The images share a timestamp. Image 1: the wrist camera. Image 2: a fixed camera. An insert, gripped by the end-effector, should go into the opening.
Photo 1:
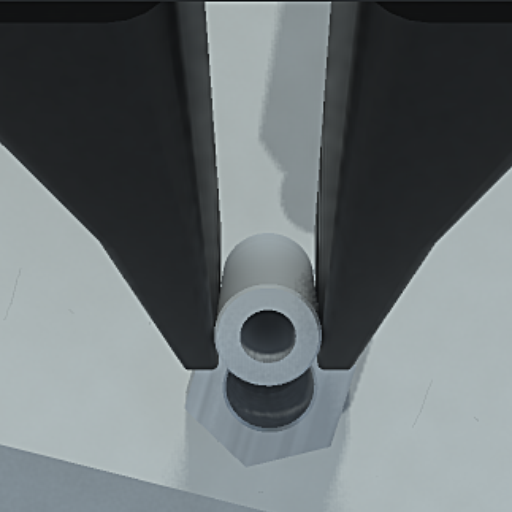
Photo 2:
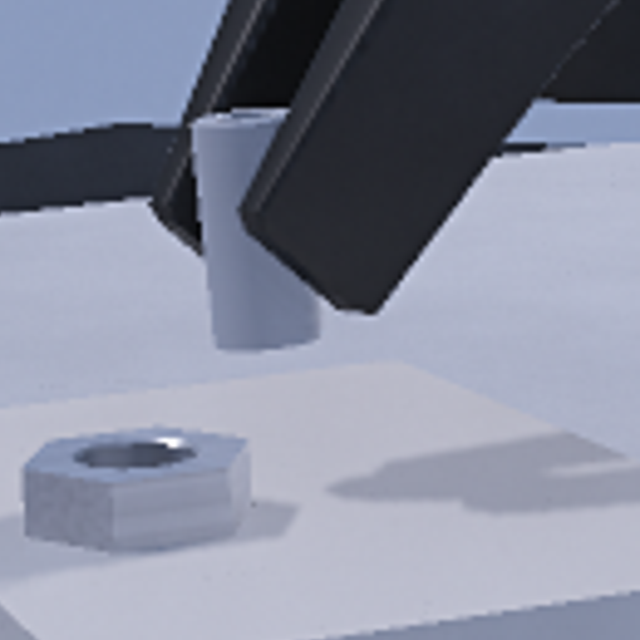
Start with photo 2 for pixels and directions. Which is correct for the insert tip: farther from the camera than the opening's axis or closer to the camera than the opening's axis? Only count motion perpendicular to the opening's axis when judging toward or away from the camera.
Farther
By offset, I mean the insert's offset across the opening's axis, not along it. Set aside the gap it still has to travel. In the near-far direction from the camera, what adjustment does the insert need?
Move it nearer the camera.
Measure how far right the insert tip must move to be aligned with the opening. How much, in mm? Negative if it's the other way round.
-11.9
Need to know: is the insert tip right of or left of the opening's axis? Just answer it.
Right
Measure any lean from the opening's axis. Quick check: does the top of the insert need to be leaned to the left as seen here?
No.
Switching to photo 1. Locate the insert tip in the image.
[268, 277]
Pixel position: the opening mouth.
[270, 387]
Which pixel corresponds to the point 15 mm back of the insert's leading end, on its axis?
[268, 321]
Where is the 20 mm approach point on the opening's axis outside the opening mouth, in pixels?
[278, 453]
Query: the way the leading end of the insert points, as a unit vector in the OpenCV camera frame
[0.00, -0.28, 0.96]
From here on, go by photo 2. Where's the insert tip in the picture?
[268, 339]
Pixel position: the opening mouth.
[136, 453]
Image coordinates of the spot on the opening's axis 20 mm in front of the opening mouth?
[123, 217]
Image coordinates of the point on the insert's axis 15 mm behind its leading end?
[251, 166]
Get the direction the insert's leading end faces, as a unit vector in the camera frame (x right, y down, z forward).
[0.12, 0.94, 0.32]
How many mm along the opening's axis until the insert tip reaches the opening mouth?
7.4 mm
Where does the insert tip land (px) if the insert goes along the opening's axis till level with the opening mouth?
[272, 423]
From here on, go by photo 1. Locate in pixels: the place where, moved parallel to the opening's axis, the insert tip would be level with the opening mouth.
[265, 261]
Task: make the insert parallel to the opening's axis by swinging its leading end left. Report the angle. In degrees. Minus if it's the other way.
2
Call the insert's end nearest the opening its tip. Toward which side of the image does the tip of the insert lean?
Right
